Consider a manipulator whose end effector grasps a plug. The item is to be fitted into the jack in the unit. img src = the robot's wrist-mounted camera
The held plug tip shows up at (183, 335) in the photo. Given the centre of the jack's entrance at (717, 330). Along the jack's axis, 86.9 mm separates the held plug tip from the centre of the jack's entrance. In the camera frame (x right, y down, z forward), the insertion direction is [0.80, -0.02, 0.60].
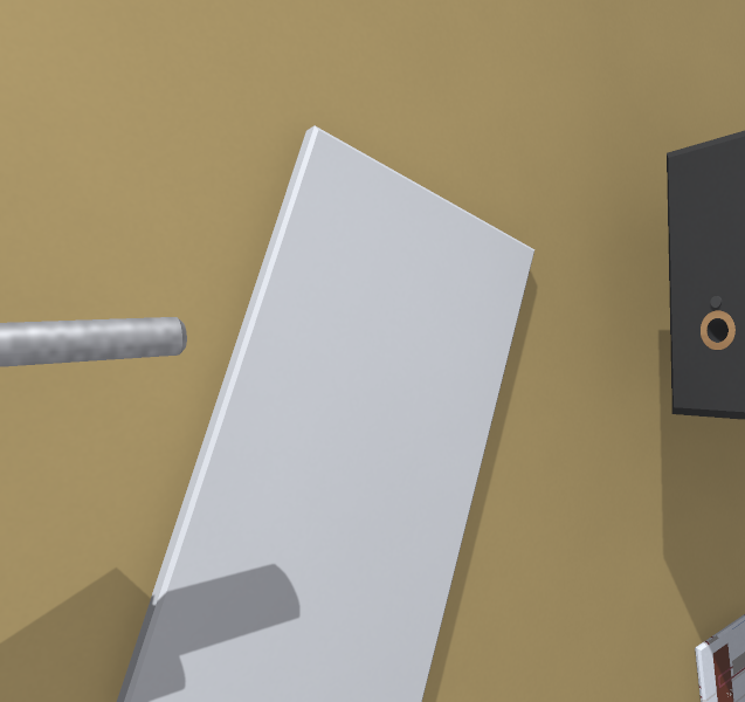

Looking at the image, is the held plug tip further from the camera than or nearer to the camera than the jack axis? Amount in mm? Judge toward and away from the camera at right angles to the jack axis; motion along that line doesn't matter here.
Further, 5 mm
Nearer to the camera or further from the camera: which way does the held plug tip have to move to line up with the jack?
Nearer
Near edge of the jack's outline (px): (728, 330)
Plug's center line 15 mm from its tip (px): (11, 344)
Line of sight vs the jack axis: 34 degrees
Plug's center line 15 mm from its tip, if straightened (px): (11, 337)
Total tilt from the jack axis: 3 degrees
